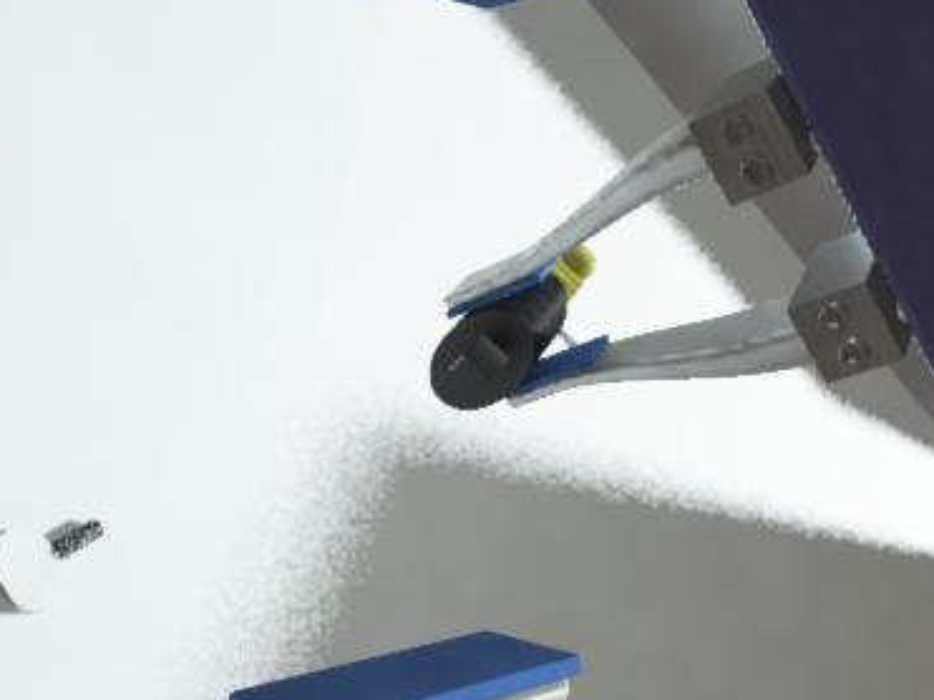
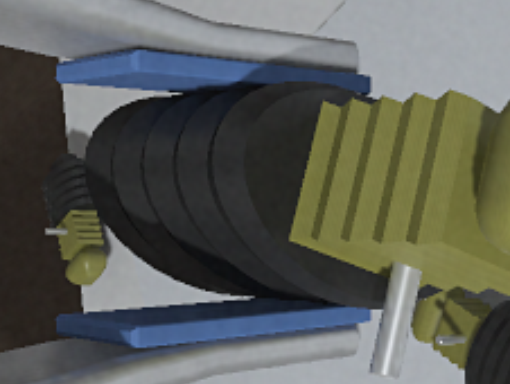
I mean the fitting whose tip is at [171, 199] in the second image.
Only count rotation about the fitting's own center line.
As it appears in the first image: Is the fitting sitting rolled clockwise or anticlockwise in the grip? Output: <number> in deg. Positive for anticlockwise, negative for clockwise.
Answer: 18

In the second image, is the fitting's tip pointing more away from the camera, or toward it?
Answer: away
